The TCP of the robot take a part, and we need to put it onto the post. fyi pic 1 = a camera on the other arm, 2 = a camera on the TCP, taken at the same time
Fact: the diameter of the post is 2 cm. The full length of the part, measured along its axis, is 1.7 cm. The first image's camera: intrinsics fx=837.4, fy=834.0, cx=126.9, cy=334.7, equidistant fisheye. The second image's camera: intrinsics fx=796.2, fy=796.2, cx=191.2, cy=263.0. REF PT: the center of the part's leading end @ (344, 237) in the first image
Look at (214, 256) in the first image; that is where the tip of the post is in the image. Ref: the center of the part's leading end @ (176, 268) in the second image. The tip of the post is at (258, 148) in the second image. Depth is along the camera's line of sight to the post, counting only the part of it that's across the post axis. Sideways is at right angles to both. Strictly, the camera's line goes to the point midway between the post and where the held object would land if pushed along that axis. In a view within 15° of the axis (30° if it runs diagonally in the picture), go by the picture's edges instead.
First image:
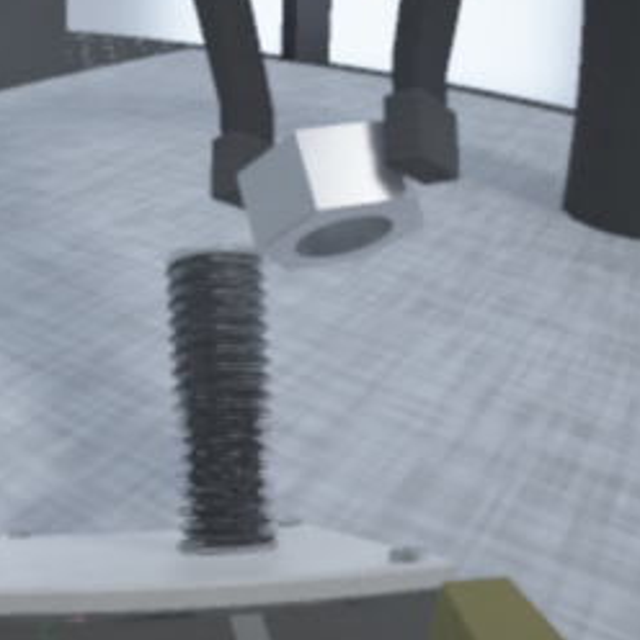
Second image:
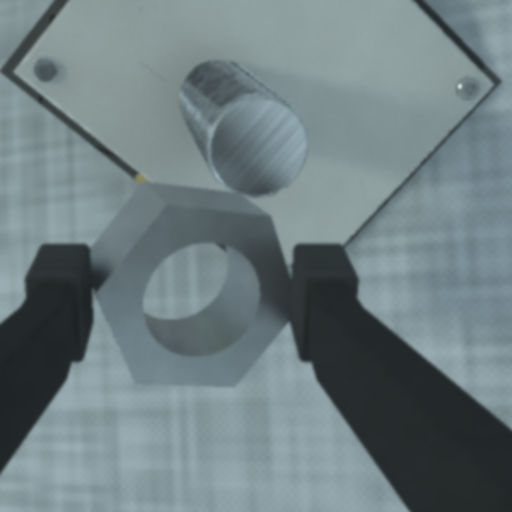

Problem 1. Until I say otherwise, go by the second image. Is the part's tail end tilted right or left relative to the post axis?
right

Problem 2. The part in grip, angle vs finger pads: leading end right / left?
left

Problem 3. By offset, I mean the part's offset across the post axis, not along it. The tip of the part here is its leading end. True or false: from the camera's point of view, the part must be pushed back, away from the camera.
False
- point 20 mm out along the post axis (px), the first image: (208, 159)
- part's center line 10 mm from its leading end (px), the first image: (331, 193)
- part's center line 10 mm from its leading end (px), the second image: (191, 286)
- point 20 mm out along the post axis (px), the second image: (281, 176)
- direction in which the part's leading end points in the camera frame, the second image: [-0.28, -0.32, 0.91]
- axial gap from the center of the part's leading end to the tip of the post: 4 mm
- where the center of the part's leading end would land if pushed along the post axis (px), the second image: (174, 261)
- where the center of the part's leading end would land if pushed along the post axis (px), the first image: (346, 256)

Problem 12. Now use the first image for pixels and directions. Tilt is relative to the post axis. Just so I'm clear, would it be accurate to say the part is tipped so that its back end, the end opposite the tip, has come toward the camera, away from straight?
No

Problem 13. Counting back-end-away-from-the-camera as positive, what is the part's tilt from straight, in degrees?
5 degrees
